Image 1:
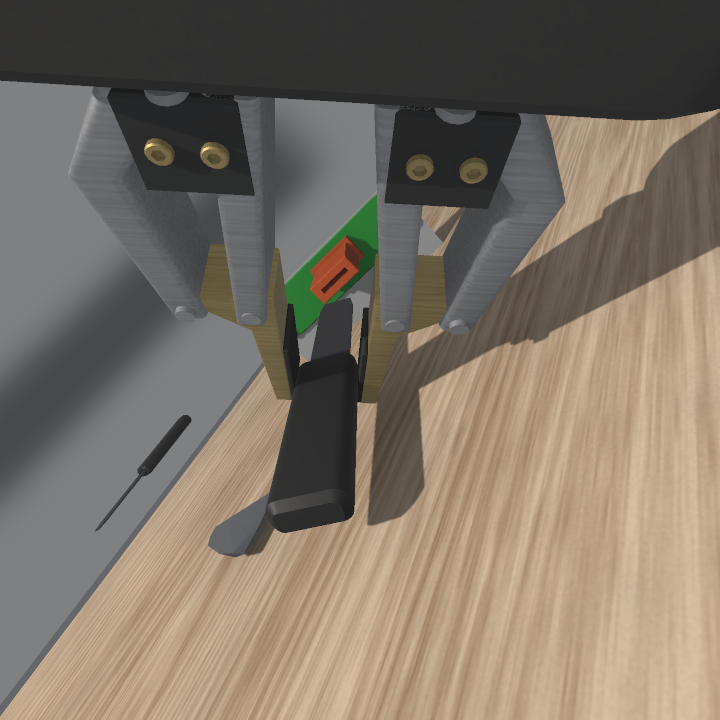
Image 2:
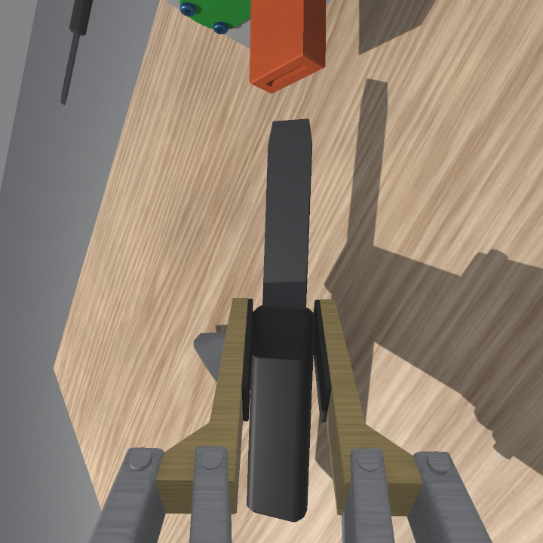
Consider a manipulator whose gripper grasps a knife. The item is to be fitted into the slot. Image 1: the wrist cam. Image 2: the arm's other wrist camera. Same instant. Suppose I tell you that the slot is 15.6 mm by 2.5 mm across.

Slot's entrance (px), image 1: (334, 280)
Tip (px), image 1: (337, 301)
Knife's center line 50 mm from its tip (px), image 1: (330, 353)
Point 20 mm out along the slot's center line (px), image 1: (332, 291)
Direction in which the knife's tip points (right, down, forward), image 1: [0.01, -0.48, 0.88]
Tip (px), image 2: (290, 120)
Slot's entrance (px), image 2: (285, 76)
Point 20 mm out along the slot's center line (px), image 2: (284, 140)
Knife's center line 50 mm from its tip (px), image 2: (285, 275)
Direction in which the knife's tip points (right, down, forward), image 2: [0.03, -1.00, -0.04]
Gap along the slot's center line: 10.7 mm
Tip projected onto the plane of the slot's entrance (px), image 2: (291, 87)
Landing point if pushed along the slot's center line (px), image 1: (338, 295)

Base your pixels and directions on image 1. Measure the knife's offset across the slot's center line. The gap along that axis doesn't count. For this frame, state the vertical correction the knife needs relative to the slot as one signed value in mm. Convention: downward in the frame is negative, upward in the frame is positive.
+7.1 mm

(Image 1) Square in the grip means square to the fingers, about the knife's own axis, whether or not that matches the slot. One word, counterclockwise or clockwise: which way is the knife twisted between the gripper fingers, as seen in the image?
counterclockwise

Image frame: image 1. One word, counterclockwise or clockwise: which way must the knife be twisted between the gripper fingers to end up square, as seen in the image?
clockwise

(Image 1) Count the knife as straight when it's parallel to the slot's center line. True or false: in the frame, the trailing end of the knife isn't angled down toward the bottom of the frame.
False

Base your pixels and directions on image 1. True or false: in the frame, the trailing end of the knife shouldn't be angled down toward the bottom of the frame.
True

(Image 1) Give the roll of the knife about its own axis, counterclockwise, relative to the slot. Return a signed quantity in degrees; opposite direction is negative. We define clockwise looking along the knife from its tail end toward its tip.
-27.4

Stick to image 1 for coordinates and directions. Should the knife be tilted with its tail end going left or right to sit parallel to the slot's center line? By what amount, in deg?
Right, 1.3°

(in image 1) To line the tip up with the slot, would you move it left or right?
Left

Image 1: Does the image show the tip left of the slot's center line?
No

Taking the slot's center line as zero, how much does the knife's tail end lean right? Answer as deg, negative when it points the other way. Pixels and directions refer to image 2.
-1.3
